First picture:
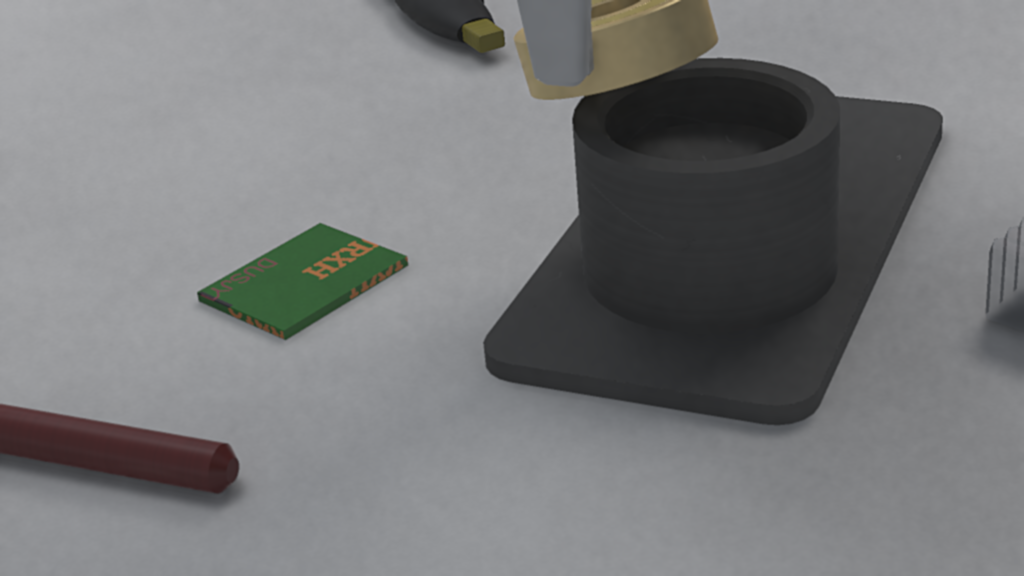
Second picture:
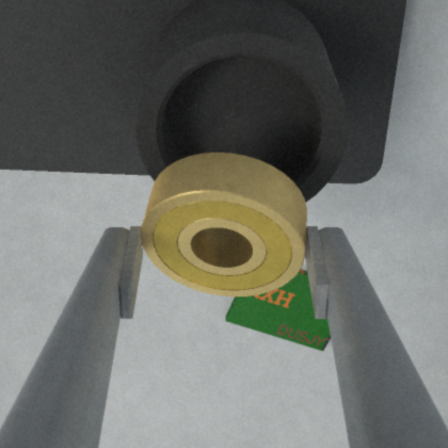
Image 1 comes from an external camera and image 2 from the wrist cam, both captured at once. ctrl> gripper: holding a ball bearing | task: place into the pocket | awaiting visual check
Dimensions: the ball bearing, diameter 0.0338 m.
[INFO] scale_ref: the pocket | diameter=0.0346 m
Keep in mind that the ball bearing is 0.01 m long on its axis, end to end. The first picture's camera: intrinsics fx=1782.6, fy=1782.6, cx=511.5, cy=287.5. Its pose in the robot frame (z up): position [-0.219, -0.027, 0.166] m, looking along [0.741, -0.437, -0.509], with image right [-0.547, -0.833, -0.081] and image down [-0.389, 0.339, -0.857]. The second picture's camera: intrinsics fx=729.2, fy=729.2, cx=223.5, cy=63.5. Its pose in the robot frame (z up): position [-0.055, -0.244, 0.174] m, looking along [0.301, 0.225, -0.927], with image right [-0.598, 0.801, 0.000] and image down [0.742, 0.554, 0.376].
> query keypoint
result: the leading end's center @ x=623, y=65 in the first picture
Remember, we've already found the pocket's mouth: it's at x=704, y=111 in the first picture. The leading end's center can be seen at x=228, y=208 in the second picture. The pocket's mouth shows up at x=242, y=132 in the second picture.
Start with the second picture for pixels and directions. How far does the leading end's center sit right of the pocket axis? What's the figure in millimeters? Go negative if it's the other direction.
-3.4
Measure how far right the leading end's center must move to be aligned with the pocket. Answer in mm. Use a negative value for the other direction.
3.4
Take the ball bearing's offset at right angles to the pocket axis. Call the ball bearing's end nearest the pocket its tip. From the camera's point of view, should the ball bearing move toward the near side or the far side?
Toward the near side.
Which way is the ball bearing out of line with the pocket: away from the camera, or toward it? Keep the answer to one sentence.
It is out of line away from the camera.
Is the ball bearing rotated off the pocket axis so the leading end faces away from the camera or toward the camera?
toward
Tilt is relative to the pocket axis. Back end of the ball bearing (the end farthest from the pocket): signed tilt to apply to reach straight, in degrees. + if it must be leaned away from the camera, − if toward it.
-16°
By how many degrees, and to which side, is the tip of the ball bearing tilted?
8° to the right
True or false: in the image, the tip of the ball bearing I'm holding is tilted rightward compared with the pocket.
True
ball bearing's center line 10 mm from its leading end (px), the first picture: x=607, y=10
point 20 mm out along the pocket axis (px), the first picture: x=701, y=2
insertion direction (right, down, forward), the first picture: [0.08, 0.86, 0.51]
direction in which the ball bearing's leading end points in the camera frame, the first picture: [0.29, 0.91, 0.29]
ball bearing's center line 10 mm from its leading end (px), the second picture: x=221, y=246
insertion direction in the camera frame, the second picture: [0.00, -0.38, 0.93]
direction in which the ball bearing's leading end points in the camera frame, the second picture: [0.13, -0.61, 0.78]
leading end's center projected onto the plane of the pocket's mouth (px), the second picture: x=228, y=193
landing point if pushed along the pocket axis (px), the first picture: x=625, y=98
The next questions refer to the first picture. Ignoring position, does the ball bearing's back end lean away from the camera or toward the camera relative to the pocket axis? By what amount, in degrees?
away, 12°
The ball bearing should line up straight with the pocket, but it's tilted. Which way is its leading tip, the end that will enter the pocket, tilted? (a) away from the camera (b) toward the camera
b
